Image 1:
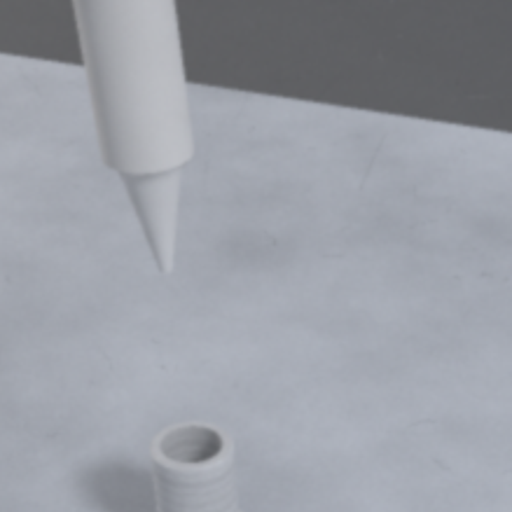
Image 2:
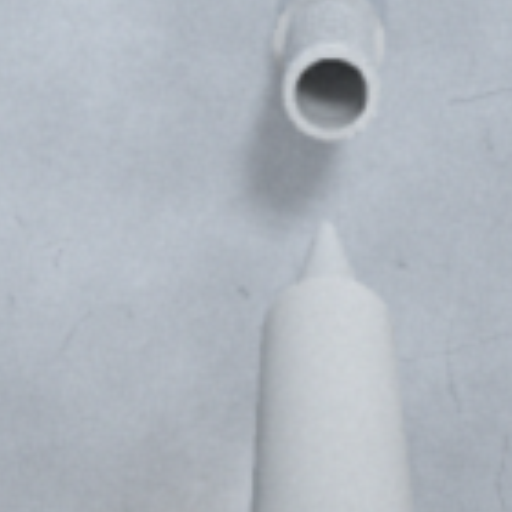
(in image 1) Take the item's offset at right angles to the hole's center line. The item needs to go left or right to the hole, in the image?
Right

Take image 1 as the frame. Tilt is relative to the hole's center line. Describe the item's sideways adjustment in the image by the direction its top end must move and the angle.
Right, 2.9°

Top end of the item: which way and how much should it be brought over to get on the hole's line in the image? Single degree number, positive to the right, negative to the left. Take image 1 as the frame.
2.9°

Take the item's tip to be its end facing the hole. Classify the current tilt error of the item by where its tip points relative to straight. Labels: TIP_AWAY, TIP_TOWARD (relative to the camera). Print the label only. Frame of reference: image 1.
TIP_TOWARD

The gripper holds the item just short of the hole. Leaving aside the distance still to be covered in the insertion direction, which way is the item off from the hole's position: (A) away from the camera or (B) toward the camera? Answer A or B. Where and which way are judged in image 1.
A

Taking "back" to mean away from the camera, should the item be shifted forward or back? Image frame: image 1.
forward
